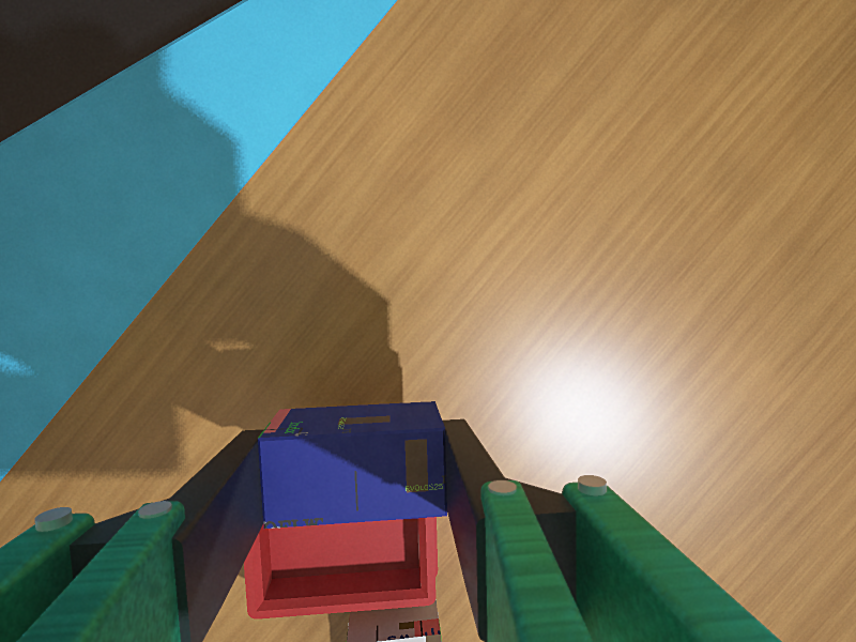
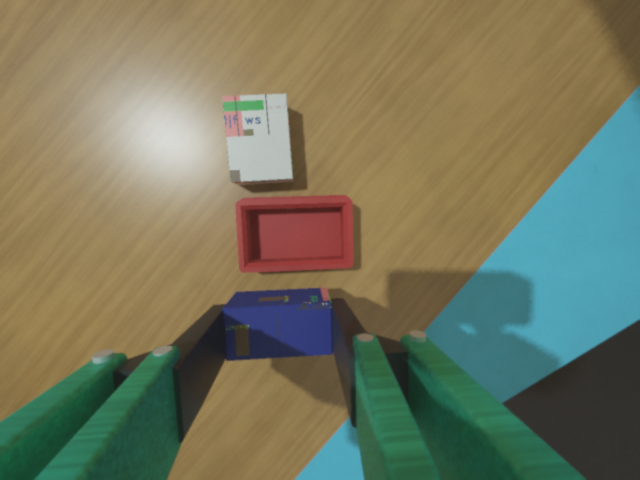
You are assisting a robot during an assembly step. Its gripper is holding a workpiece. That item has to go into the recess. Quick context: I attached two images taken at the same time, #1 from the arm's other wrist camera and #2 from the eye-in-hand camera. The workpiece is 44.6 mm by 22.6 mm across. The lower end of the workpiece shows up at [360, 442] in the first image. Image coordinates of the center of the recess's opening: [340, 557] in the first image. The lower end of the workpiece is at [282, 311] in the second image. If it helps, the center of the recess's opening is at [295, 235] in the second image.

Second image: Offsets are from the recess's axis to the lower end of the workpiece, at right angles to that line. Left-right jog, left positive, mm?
-6.8 mm
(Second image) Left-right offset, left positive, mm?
6.8 mm
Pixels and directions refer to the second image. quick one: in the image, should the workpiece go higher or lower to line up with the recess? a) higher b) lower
a
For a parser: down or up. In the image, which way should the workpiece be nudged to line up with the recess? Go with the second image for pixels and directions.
up
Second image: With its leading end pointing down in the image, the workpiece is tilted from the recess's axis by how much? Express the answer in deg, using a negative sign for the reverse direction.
0
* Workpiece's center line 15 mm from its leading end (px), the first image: [357, 462]
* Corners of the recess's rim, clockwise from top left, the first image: [256, 520], [418, 510], [421, 592], [262, 604]
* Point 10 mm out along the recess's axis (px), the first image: [336, 578]
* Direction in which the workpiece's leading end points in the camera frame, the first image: [-0.08, -0.10, 0.99]
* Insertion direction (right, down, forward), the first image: [-0.07, -0.10, 0.99]
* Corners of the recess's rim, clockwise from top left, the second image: [244, 209], [343, 206], [344, 259], [247, 263]
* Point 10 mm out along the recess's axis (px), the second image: [295, 236]
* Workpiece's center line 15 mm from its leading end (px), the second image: [280, 322]
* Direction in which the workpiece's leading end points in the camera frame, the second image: [-0.07, -0.10, 0.99]
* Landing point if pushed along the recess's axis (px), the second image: [283, 308]
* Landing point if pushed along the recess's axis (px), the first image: [361, 437]
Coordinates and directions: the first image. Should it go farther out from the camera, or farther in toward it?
Farther out from the camera, 38.5 mm.
